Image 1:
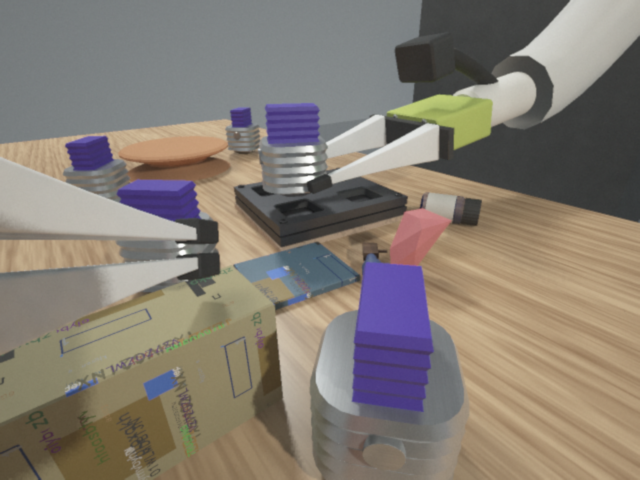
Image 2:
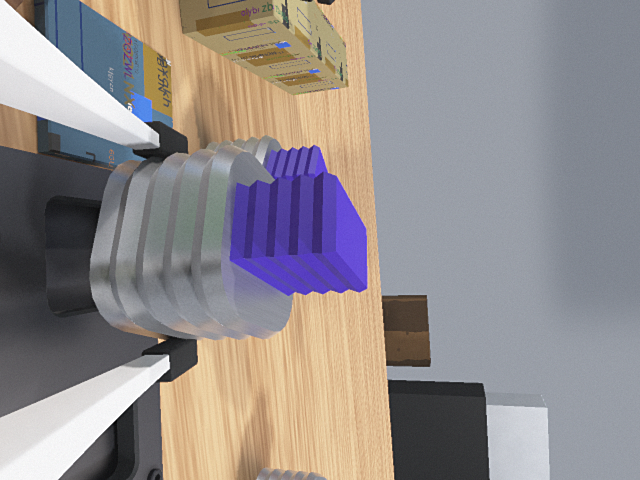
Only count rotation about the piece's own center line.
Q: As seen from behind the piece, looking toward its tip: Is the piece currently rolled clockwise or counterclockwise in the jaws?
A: clockwise
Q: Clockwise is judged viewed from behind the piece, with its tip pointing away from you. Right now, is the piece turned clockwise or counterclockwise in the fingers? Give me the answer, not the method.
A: clockwise
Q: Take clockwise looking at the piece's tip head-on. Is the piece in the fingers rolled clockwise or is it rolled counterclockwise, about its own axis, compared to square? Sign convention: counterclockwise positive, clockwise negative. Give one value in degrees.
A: 19
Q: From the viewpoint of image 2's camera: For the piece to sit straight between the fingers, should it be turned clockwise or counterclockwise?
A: counterclockwise
